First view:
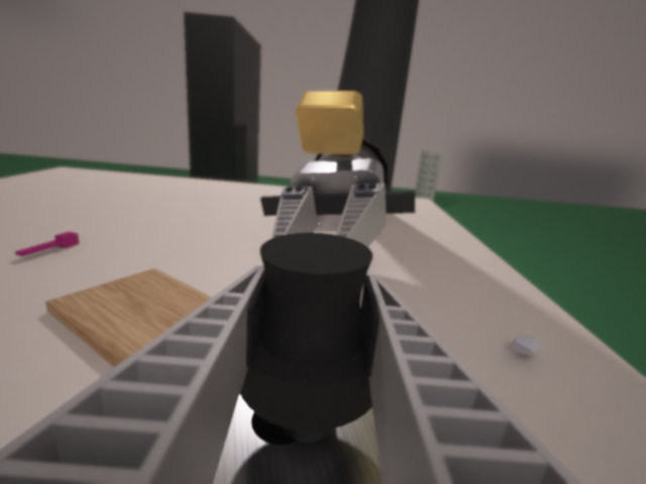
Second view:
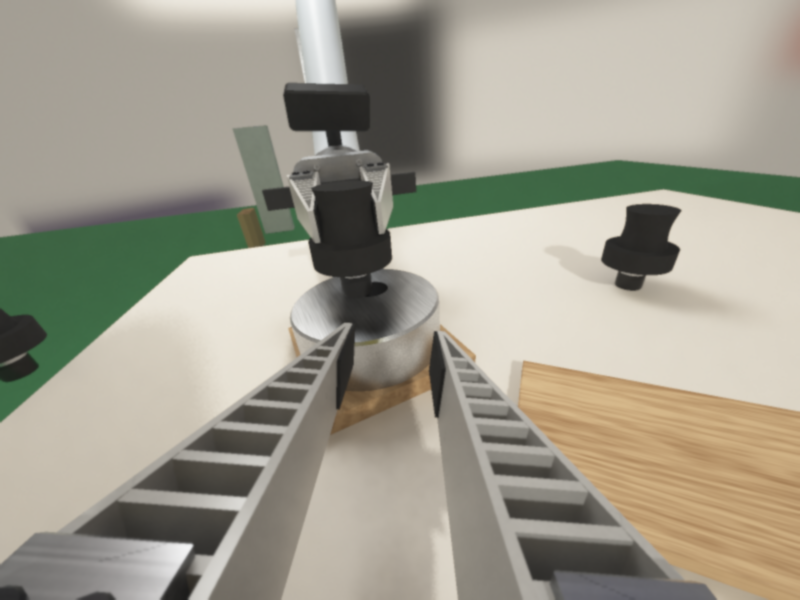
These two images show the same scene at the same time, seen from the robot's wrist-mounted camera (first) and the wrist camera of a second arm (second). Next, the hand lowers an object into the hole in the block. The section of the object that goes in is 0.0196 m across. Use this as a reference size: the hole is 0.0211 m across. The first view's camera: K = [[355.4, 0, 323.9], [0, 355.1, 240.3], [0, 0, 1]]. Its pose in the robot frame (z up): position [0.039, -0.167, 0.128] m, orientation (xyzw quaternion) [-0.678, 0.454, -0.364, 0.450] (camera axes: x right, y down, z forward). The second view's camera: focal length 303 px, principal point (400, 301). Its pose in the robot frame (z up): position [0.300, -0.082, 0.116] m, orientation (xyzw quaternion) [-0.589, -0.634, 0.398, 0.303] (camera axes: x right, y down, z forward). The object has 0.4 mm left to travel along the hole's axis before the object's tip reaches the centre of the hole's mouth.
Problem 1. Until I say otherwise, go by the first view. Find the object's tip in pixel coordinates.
(307, 419)
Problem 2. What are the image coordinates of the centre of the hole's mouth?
(281, 419)
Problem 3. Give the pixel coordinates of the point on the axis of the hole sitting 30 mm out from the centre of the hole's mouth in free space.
(285, 348)
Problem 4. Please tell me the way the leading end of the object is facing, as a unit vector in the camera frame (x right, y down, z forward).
[-0.06, 0.94, 0.33]
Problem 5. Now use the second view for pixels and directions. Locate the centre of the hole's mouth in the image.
(371, 288)
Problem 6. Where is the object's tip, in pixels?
(357, 290)
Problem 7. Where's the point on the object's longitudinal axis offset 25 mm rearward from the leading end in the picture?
(352, 254)
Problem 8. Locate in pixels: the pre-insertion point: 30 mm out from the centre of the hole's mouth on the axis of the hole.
(365, 244)
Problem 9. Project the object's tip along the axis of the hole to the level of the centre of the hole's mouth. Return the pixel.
(357, 291)
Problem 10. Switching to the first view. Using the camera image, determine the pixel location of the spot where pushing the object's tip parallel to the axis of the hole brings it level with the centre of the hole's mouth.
(307, 420)
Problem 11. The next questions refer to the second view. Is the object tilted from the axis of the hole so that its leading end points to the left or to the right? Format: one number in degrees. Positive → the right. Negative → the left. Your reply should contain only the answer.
-2
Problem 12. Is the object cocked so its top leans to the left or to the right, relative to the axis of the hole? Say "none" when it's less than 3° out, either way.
none
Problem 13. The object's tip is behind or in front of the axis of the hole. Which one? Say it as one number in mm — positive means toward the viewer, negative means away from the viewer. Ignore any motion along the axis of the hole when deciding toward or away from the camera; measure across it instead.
0.4
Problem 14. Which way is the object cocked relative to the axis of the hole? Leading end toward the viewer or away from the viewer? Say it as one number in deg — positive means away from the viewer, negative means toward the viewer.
0
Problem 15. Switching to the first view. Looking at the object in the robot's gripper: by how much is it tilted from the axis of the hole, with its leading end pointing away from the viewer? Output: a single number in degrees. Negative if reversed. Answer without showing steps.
0
